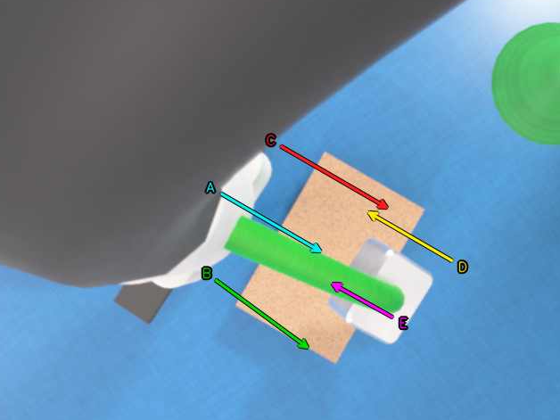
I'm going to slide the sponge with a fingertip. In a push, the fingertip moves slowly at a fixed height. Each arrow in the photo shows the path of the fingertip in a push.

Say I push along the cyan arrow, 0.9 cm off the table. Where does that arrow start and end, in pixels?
From (221, 194) to (319, 251)

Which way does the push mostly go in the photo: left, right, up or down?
right

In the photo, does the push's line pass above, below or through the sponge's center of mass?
Through it

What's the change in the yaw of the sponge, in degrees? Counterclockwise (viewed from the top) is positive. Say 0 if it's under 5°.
0
